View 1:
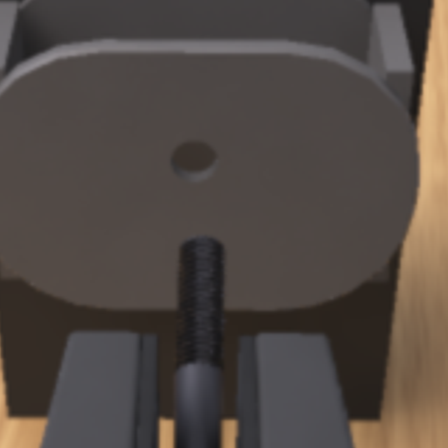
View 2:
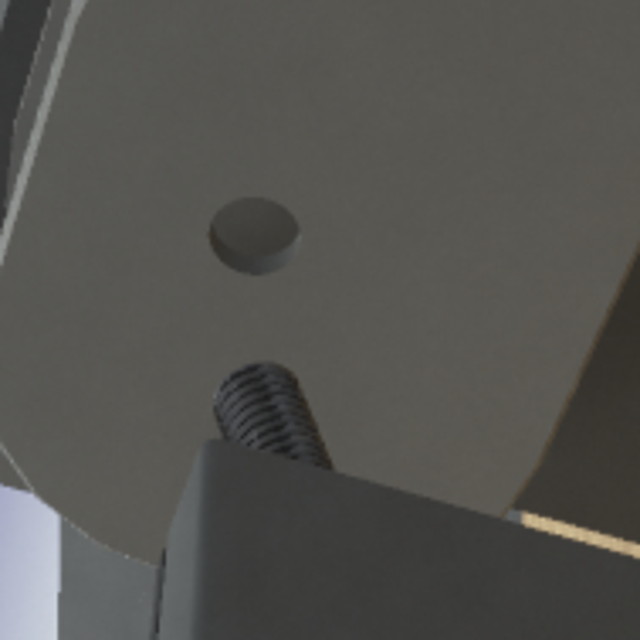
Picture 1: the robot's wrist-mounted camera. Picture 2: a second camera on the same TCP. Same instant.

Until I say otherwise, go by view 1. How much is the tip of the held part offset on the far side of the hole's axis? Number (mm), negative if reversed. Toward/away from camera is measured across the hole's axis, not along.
0.5

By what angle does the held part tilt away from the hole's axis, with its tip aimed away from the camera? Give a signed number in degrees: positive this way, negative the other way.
-19

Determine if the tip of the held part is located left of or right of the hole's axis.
Right

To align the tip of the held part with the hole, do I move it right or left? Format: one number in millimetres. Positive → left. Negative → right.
0.9
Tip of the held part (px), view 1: (202,248)
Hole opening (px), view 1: (194,161)
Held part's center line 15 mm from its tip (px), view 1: (199,370)
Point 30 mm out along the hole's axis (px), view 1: (192,323)
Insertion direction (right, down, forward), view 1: [0.01, -0.68, 0.73]
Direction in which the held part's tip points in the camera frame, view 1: [0.02, -0.88, 0.47]
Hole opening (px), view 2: (254,236)
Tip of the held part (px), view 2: (254,394)
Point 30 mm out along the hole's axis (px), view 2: (228,562)
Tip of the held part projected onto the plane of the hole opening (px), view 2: (267,225)
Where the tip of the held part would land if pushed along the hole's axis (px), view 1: (202,165)
